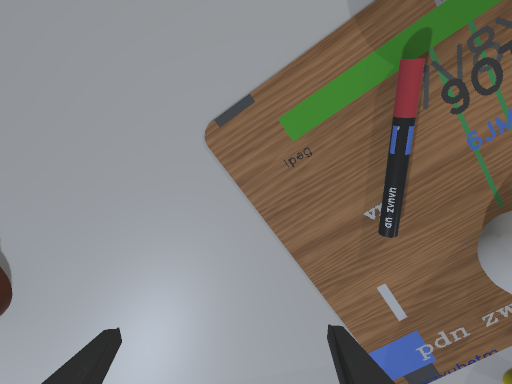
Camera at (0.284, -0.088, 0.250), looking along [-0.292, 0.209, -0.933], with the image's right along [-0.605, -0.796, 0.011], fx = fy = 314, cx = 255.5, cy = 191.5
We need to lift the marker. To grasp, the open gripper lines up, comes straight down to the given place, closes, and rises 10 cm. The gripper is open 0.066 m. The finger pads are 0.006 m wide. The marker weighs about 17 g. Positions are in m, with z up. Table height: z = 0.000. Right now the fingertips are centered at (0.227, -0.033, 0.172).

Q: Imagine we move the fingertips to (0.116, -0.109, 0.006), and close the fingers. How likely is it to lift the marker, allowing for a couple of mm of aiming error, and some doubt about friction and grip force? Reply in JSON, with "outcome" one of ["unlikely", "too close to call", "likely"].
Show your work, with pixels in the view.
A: Open fingertips: (352, 221) and (428, 220)
Their height above the table: 0.006 m
Way in: clear.
The fingers overlap it by 0.010 m from their tips.
Width at the pads: 0.015 m
Once gripped, the pads press on it head-on.
Weight: about 17 g
Center of mass: (398, 154), 0.059 m horizontally from the middle of where it's gripped
The pads can hold that.
Answer: {"outcome": "likely"}
